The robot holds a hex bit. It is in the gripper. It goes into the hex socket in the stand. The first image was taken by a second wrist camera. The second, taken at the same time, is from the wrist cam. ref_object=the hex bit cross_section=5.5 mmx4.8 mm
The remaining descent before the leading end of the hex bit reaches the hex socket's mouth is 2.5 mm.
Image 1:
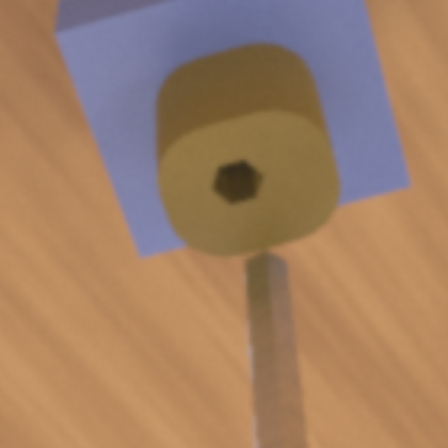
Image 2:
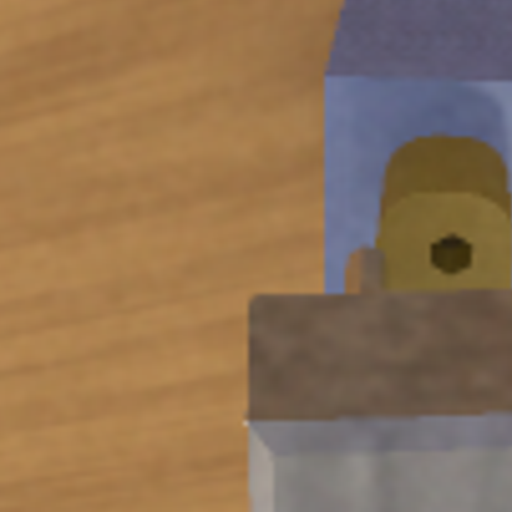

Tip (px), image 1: x=264, y=268
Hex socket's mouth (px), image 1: x=237, y=182
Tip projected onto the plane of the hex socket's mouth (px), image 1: x=263, y=256
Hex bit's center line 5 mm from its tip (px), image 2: x=366, y=281
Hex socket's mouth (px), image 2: x=451, y=255
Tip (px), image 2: x=367, y=262
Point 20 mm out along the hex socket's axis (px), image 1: x=250, y=285
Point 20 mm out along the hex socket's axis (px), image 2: x=450, y=339
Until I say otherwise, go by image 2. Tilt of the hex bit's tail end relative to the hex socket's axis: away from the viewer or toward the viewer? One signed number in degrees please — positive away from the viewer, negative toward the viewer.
-1
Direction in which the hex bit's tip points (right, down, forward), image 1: [0.00, -0.47, 0.88]
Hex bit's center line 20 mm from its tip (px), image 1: x=274, y=374
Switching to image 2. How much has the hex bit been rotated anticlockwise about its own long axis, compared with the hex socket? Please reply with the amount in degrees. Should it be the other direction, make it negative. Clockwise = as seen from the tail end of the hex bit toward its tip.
12
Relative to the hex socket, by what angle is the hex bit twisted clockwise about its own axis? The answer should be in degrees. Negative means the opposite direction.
-12
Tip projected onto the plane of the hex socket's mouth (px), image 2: x=368, y=253
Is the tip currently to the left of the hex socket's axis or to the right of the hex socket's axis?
Left
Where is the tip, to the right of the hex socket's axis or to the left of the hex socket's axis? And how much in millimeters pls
11 mm left
